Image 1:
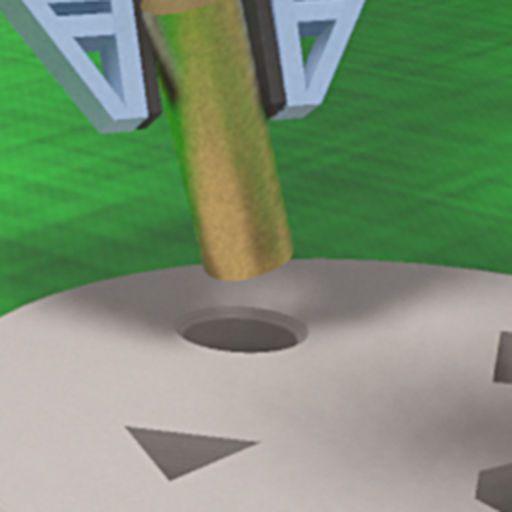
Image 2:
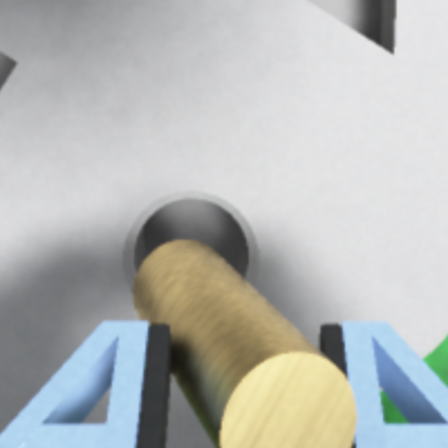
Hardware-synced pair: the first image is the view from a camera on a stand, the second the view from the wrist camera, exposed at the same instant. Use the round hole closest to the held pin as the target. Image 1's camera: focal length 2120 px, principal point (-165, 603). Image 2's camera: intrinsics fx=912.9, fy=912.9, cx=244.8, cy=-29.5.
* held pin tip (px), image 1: (248, 257)
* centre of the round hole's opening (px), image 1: (240, 329)
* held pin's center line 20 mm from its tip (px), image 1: (213, 103)
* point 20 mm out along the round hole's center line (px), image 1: (254, 166)
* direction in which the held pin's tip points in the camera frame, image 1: [0.30, 0.79, 0.53]
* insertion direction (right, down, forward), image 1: [0.01, 0.88, 0.47]
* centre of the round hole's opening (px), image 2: (190, 258)
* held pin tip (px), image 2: (181, 289)
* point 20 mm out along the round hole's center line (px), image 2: (178, 322)
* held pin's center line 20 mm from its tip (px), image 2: (236, 358)
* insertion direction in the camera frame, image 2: [0.00, 0.01, 1.00]
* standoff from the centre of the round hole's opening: 8.7 mm
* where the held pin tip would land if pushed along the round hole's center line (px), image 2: (186, 264)
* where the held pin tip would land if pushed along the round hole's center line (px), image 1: (242, 326)
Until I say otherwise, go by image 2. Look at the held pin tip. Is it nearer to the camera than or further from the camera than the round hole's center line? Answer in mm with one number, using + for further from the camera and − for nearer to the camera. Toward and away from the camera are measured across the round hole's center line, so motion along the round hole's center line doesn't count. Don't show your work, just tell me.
0.7
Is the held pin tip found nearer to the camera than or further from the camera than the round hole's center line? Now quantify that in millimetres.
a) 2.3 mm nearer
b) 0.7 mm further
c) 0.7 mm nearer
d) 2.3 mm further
b
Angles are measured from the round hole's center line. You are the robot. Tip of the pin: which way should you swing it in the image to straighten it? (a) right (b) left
a
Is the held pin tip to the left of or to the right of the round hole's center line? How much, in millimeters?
left, 0.4 mm
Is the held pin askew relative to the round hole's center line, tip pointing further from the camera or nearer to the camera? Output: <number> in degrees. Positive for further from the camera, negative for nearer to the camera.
5
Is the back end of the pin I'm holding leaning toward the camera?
Yes.
